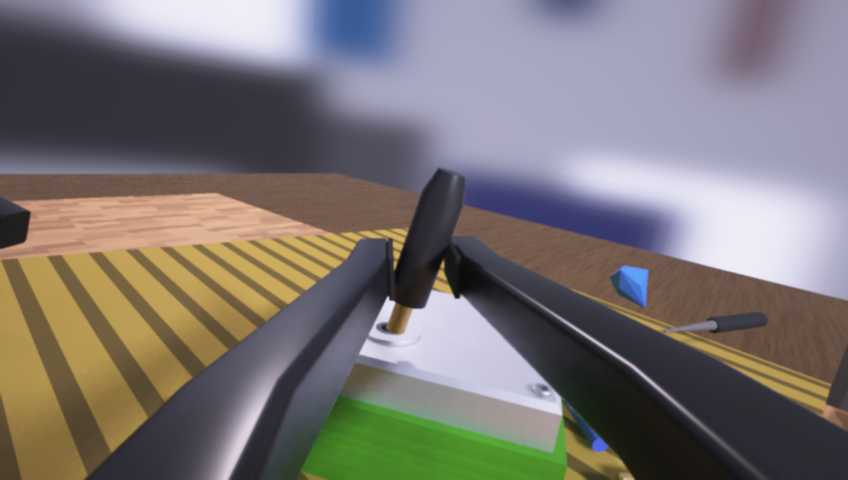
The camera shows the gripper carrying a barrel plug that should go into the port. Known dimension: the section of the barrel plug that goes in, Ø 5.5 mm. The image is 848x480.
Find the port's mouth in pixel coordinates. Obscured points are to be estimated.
(390,328)
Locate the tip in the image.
(394,331)
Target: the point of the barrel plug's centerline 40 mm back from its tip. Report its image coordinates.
(440,204)
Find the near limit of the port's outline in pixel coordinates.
(389,332)
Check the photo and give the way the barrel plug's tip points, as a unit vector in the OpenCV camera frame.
[-0.32, 0.91, 0.26]
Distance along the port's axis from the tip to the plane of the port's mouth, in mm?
4.8 mm
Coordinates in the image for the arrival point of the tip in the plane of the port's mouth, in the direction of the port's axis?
(392,346)
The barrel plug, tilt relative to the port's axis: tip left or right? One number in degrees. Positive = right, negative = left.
-11
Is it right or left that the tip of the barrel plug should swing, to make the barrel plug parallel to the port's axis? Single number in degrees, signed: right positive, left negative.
11
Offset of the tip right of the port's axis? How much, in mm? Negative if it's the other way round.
1.5
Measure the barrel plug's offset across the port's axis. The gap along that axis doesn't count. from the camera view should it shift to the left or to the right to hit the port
to the left
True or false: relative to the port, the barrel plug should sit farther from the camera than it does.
True
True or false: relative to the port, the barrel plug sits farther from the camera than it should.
False
